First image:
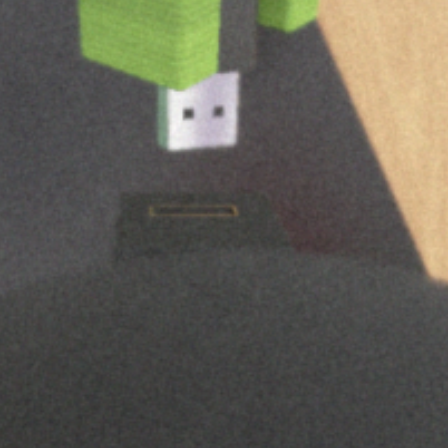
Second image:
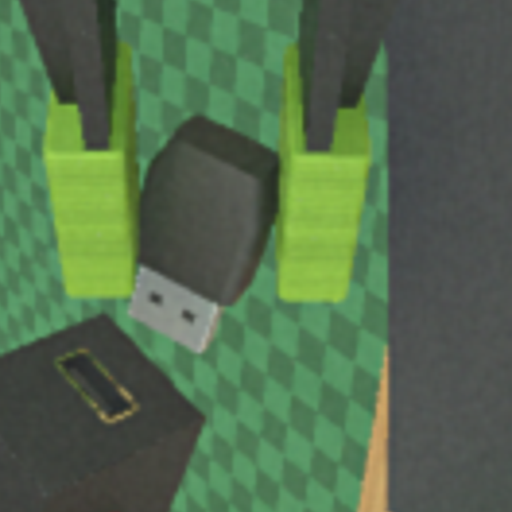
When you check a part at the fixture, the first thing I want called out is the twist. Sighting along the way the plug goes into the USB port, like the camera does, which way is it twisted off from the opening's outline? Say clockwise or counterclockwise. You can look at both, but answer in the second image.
counterclockwise
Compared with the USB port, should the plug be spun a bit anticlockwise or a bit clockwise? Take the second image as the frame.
clockwise
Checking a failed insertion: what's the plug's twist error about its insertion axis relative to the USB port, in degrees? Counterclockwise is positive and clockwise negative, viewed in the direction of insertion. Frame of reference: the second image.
22°
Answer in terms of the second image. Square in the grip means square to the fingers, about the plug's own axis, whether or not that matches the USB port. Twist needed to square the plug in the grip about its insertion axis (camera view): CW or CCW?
CCW
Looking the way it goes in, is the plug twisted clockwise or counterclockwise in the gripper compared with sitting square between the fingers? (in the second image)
It's twisted clockwise in the gripper.
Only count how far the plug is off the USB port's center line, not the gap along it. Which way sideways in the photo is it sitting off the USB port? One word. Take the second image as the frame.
right
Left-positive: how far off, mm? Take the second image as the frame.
-7.7 mm
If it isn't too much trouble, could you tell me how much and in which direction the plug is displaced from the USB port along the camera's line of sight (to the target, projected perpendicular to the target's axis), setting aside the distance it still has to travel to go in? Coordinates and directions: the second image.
7.8 mm away from the camera
